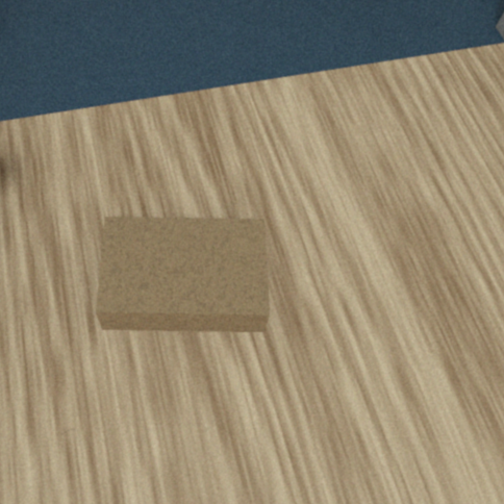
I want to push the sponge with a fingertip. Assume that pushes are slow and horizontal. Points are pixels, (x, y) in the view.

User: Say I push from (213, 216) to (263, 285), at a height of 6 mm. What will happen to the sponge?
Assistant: It slides, and turns clockwise by about 35° (seen from above).
